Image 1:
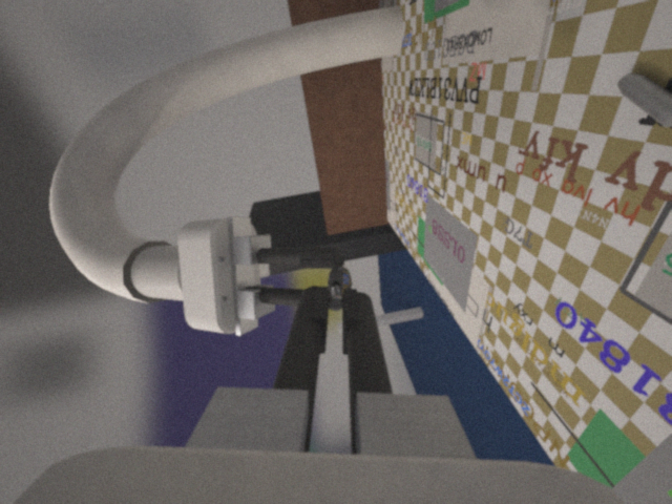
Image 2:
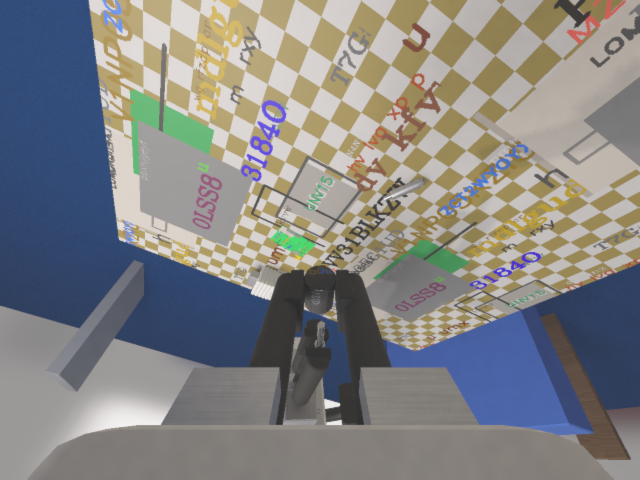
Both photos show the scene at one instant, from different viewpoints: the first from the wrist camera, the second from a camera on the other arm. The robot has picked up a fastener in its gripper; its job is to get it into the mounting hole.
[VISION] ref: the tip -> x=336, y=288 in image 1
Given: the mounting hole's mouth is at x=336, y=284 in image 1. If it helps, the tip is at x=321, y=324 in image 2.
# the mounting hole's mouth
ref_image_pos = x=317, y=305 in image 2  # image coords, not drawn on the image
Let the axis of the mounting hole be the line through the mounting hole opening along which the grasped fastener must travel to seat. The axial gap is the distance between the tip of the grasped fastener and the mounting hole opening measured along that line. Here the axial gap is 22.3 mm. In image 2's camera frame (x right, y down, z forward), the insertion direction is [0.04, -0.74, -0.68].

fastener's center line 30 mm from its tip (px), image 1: x=335, y=303
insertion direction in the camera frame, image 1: [0.01, -0.12, 0.99]
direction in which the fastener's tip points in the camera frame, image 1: [0.01, -0.12, 0.99]
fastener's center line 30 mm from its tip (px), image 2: x=319, y=345
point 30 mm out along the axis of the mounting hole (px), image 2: x=316, y=330
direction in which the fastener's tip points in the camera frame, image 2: [0.04, -0.74, -0.67]
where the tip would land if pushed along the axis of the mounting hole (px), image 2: x=322, y=305
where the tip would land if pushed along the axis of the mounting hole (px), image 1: x=336, y=280

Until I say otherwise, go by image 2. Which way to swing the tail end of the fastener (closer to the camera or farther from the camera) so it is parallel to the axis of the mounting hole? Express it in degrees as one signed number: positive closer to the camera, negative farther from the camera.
0

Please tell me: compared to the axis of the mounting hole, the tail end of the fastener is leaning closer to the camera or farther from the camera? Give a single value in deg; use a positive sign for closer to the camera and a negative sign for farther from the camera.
0

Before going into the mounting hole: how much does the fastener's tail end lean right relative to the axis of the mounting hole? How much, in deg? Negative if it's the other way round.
0
